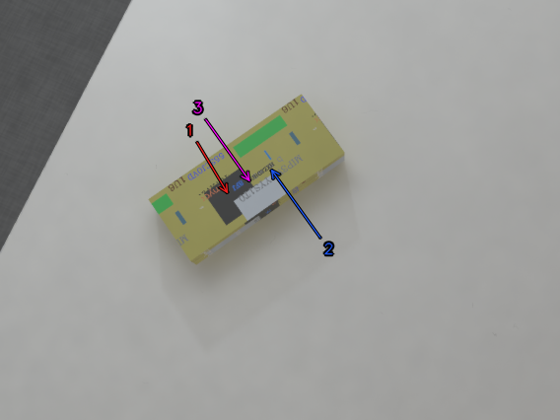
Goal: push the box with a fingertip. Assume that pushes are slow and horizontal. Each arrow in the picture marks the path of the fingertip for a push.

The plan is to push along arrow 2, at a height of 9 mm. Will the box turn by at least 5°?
Yes
